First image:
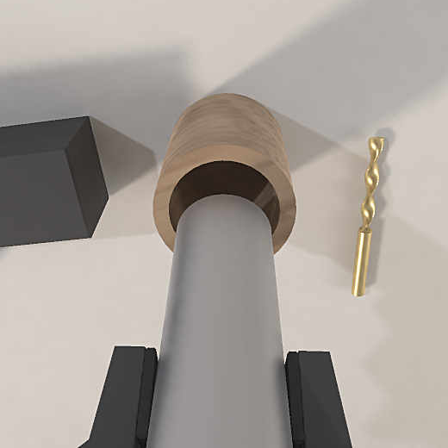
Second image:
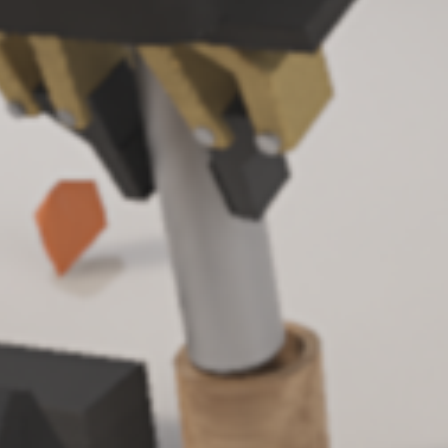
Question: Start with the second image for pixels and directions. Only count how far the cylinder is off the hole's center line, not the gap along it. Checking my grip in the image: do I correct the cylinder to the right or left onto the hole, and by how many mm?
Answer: Right, 2.3 mm
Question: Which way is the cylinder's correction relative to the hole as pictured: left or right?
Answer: Right
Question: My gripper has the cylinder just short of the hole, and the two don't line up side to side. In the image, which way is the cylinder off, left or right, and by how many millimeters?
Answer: Left, 2.3 mm
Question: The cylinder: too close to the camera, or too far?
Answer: Too close
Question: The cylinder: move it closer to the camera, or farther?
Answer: Farther
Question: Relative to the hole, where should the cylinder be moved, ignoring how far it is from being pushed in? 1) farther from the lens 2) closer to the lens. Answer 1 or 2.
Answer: 1
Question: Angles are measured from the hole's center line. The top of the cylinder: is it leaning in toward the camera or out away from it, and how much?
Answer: In toward the camera, 5 degrees
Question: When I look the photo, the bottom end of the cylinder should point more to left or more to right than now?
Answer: left
